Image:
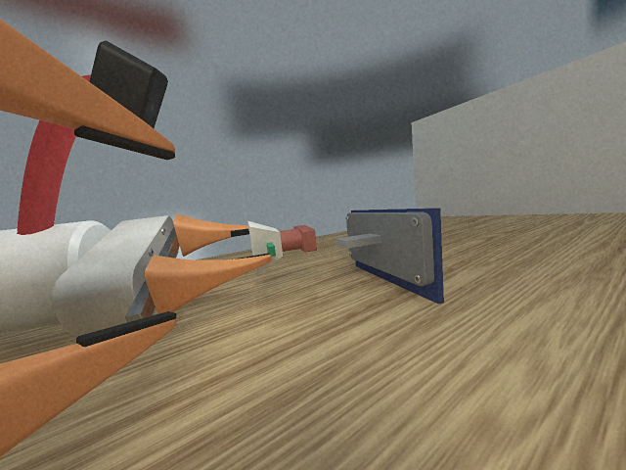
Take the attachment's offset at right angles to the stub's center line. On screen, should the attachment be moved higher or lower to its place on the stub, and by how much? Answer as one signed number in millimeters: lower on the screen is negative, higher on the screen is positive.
-9 mm

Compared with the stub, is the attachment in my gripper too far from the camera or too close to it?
It's too far from the camera.

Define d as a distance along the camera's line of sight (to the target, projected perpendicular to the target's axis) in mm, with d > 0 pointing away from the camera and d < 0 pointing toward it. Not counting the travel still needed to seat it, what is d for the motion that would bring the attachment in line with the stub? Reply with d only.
-5
